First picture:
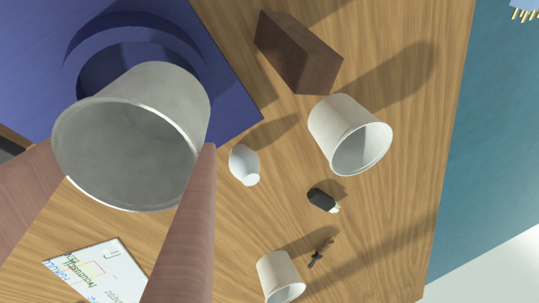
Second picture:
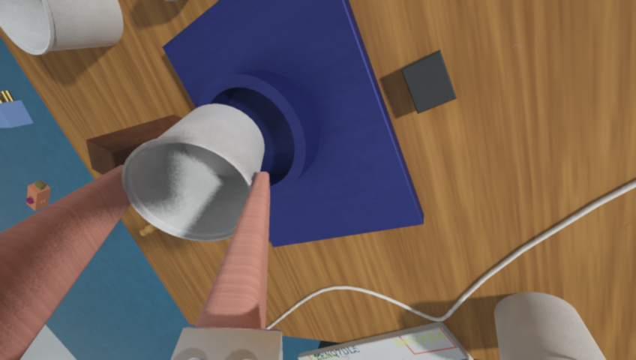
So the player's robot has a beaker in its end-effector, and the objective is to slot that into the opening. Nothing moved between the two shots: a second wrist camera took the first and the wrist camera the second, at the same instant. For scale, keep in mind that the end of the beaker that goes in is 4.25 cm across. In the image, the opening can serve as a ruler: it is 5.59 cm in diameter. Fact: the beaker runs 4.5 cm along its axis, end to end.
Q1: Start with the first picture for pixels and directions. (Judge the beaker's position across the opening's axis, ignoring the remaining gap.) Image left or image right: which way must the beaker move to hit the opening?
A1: Image left

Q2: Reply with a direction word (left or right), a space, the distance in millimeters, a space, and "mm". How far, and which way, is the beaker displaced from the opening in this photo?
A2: right 9 mm

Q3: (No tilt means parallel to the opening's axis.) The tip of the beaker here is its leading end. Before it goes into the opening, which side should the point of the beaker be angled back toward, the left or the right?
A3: It should be angled back toward the left.

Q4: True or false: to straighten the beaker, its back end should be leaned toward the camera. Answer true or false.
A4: false

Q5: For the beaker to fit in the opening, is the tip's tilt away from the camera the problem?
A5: Yes

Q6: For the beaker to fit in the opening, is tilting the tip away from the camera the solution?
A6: No
